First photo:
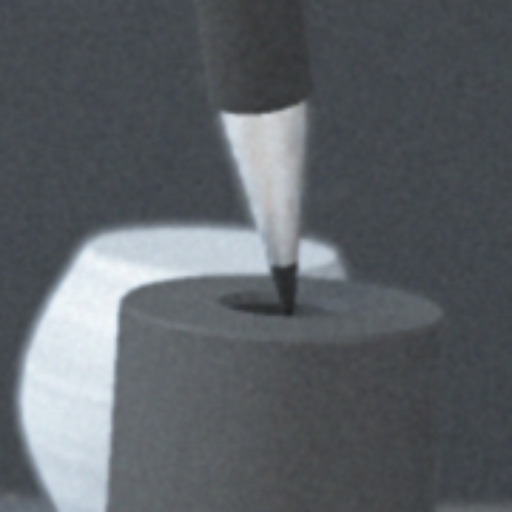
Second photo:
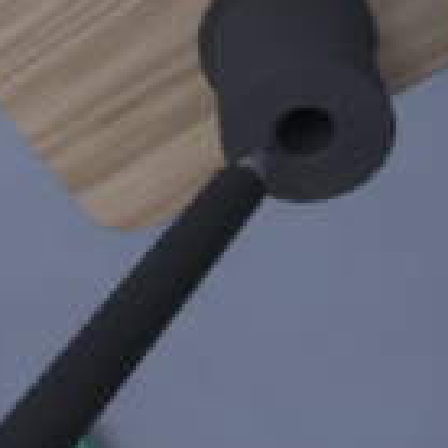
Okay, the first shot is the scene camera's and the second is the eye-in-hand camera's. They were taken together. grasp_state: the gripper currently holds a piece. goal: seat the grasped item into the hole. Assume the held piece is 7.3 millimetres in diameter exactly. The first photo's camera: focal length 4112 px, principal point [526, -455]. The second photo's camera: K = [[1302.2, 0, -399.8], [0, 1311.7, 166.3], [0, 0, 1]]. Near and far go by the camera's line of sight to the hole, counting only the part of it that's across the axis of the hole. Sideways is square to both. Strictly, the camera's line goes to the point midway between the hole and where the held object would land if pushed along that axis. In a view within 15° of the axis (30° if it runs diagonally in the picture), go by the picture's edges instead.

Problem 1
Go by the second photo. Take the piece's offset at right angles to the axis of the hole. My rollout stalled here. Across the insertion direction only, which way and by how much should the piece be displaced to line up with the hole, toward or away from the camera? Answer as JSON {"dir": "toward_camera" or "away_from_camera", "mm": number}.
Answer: {"dir": "toward_camera", "mm": 1.1}
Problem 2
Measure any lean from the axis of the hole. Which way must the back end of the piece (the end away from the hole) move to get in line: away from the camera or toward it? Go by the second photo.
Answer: Away from the camera
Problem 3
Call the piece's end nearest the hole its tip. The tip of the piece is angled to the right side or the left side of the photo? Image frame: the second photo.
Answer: It is angled to the right side.
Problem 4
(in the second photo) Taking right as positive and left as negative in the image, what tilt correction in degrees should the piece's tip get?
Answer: -17°
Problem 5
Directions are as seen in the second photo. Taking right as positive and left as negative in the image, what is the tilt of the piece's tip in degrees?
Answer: 17°
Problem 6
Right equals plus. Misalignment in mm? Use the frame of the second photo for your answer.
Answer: -4.9 mm
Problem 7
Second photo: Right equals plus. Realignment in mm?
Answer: 4.9 mm
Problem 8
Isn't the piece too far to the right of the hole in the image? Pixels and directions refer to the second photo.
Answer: No
